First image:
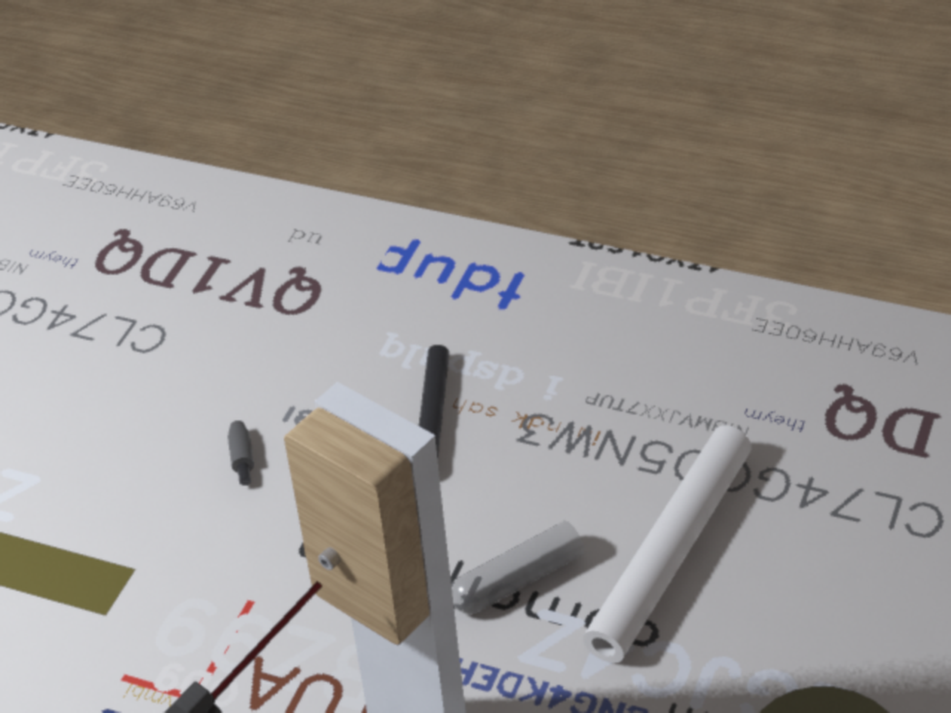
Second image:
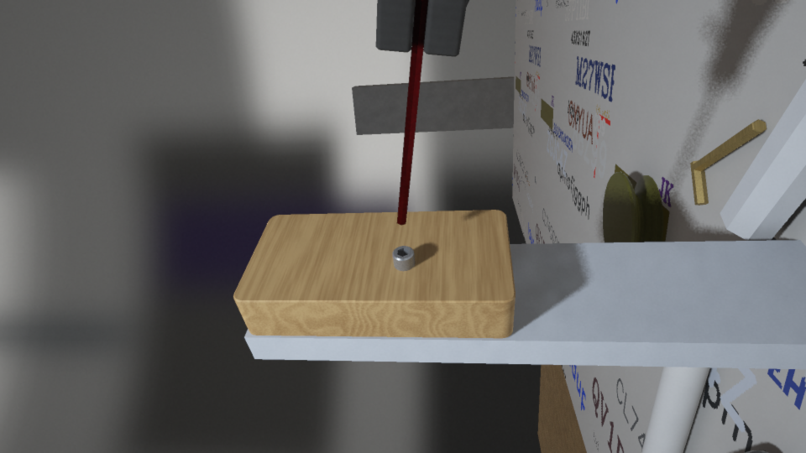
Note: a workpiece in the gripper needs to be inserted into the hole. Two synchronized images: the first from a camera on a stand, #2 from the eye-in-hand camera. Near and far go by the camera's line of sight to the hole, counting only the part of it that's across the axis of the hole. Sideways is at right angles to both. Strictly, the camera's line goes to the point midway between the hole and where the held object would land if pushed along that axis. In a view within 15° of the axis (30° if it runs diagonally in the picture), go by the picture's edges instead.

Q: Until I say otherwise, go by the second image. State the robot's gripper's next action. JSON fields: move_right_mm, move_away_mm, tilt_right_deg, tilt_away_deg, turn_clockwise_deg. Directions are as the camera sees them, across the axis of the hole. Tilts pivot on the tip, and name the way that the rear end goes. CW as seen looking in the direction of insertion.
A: {"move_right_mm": -0.7, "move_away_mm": -4.7, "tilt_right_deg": -9, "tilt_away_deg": 4, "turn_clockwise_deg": 2}
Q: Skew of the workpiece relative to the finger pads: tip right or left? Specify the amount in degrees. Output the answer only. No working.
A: 0°
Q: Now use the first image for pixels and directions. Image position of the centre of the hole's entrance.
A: (324, 563)
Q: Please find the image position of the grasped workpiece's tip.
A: (319, 583)
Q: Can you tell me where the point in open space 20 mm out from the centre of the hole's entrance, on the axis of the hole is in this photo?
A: (285, 599)
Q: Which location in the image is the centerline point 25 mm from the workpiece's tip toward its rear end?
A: (270, 636)
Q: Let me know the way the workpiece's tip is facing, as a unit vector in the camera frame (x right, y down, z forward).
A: [0.64, -0.67, 0.38]
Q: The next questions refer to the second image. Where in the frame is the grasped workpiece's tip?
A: (401, 222)
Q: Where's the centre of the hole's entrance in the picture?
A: (402, 252)
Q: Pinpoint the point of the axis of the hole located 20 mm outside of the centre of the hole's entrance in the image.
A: (396, 199)
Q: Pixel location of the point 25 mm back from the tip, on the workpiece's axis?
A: (407, 153)
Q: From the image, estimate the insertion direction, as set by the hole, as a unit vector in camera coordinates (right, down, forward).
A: [0.10, 0.77, 0.63]
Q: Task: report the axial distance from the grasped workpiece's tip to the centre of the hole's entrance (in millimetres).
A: 7.9
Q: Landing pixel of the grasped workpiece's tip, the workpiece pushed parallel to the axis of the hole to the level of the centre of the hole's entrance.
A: (403, 241)
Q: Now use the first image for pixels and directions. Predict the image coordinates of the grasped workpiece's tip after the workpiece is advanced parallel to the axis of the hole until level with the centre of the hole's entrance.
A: (335, 569)
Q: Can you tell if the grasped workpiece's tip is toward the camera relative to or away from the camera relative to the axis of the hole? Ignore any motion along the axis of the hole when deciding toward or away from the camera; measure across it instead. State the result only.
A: Toward
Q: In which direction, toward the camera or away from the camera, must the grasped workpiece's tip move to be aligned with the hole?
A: Away
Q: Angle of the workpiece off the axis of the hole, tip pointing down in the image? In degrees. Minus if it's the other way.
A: -3
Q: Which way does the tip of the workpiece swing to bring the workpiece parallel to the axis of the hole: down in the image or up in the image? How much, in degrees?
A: 3° down
